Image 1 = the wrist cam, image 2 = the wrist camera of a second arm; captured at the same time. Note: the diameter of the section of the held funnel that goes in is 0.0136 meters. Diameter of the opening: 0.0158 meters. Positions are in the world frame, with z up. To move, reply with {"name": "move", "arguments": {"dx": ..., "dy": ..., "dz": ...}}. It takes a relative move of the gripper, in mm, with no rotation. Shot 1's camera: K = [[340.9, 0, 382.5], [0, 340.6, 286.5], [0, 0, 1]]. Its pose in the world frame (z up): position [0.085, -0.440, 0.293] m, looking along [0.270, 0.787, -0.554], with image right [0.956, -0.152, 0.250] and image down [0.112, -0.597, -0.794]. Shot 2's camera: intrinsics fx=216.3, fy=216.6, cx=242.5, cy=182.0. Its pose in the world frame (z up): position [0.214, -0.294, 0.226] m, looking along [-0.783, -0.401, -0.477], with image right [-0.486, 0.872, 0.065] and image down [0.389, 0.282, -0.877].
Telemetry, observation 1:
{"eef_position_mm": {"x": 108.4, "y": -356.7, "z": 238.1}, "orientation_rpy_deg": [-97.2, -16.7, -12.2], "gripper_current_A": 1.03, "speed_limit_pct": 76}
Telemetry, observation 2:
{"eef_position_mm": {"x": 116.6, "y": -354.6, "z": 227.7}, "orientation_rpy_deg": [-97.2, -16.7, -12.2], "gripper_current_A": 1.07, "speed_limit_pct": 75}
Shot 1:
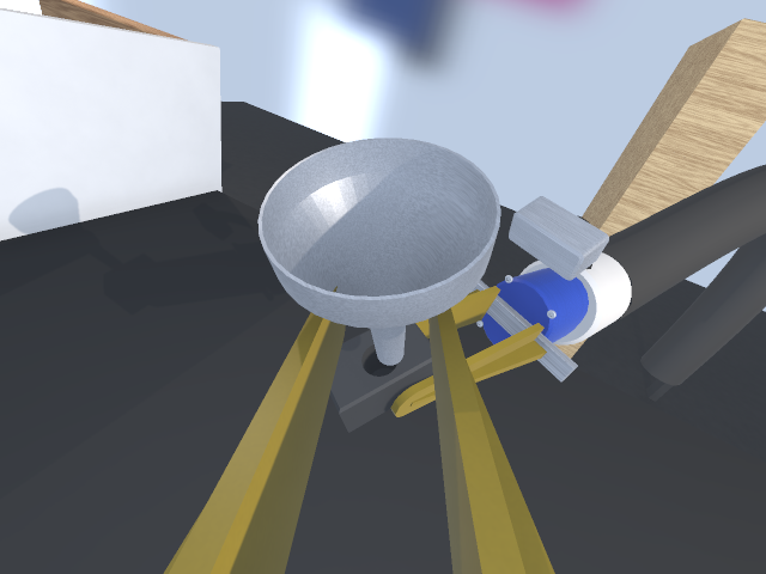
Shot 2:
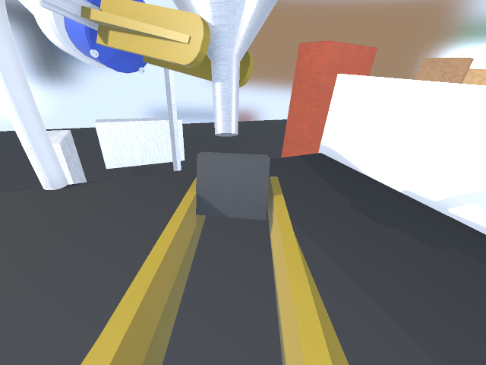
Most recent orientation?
[-97.2, -16.7, -12.2]

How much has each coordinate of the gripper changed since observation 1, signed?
{"x": 8.2, "y": 2.1, "z": -10.4}

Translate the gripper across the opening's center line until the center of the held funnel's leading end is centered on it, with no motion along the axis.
{"name": "move", "arguments": {"dx": -4.6, "dy": 3.3, "dz": -1.1}}
